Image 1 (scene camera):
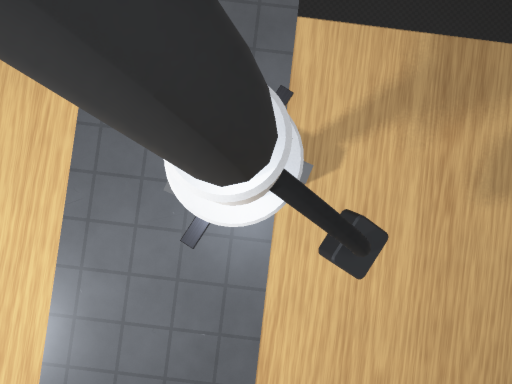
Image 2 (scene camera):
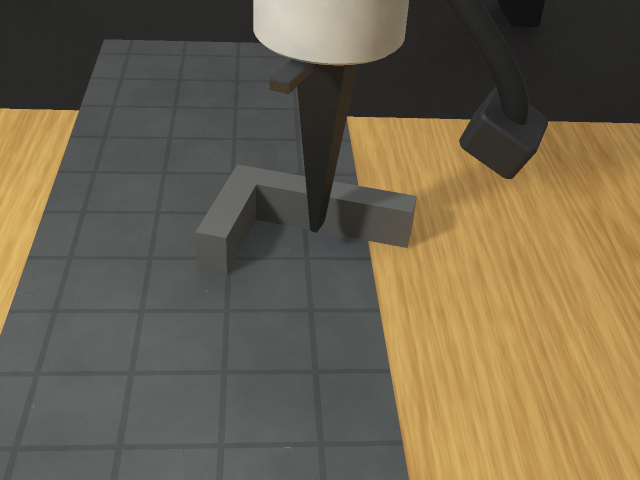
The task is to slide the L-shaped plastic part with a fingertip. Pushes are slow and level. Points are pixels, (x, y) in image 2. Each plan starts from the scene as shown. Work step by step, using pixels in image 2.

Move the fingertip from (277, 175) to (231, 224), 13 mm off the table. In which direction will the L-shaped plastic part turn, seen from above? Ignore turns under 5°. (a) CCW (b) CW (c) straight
Center of mass: (290, 212)
Looking along the push, its line passes 28 mm right of the center of mass.
Pushing on the right turns it counterclockwise.
Answer: a

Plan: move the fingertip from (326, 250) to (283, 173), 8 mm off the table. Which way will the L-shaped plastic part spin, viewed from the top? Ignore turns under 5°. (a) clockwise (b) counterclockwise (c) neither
Center of mass: (290, 212)
Looking along the push, its line passes 12 mm right of the center of mass.
Pushing on the right turns it counterclockwise.
Answer: b

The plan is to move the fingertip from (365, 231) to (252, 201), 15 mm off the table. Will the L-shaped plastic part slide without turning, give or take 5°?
Center of mass: (290, 212)
The line of the push goes through the center of mass.
That leaves almost no lever to turn it.
Answer: Yes.

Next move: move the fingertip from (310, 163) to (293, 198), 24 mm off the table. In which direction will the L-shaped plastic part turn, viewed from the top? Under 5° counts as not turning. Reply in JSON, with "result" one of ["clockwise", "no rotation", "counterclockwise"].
Center of mass: (290, 212)
Looking along the push, its line passes 1 mm left of the center of mass.
That leaves almost no lever to turn it.
Answer: {"result": "no rotation"}
